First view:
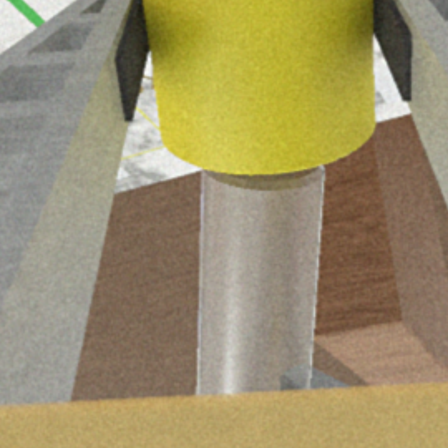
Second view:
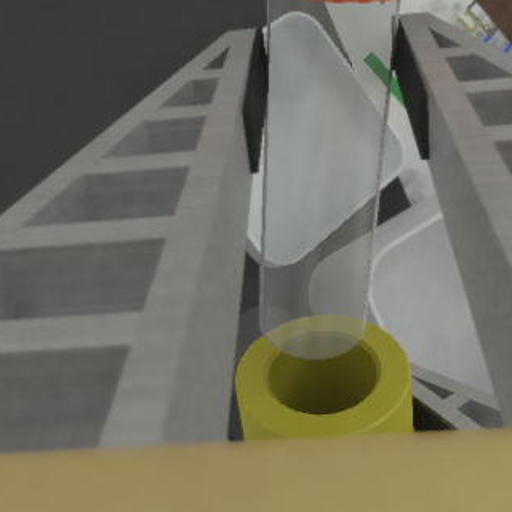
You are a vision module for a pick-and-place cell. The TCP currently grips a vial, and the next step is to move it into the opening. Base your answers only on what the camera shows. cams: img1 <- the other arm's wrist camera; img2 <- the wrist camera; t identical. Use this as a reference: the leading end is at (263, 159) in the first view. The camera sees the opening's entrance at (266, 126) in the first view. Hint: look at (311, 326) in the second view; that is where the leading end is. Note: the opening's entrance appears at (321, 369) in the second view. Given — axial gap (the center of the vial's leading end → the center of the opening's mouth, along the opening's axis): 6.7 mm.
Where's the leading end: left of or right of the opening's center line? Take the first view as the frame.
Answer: Left
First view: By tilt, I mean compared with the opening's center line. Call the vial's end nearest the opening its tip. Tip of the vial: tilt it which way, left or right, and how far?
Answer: 6° to the left
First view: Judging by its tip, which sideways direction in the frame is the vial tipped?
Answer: Right
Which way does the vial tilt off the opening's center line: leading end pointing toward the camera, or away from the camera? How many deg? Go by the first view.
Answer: Away, 5 deg
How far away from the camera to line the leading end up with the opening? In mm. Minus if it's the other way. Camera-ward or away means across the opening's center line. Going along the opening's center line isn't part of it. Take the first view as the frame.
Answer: -3
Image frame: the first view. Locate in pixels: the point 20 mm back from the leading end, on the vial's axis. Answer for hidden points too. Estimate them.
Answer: (257, 283)
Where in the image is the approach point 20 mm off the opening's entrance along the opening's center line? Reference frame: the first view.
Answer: (276, 251)
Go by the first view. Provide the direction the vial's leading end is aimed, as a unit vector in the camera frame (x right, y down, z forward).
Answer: [0.02, -0.96, -0.27]
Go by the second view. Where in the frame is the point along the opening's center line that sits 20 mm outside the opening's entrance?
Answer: (311, 271)
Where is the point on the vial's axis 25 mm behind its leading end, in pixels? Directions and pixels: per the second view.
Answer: (320, 197)
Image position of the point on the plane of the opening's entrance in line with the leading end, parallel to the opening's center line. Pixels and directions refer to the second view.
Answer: (315, 356)
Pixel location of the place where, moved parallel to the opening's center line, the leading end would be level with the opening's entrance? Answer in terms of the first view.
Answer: (260, 117)
